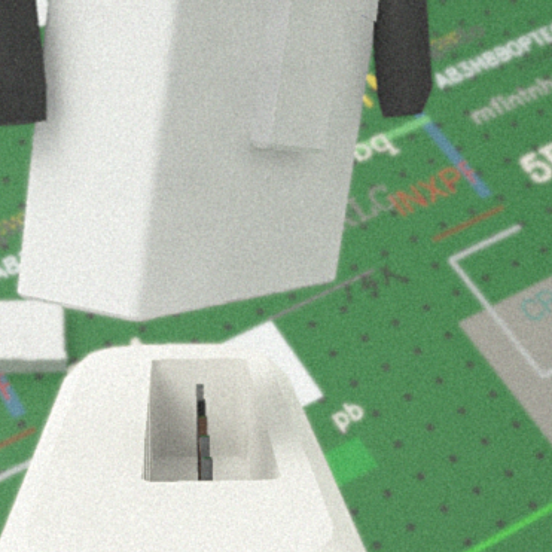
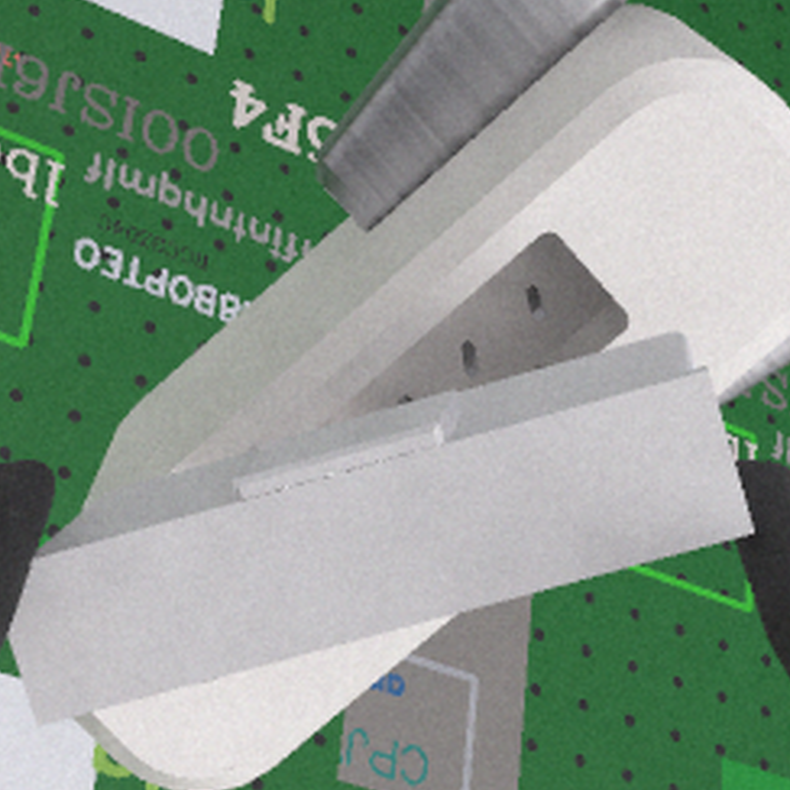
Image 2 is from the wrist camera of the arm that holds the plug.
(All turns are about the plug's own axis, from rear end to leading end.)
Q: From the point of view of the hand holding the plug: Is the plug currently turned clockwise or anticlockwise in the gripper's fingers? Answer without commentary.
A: Anticlockwise
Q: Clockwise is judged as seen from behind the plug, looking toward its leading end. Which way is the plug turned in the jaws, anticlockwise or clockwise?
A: Anticlockwise
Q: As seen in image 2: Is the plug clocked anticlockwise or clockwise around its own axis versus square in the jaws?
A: Anticlockwise
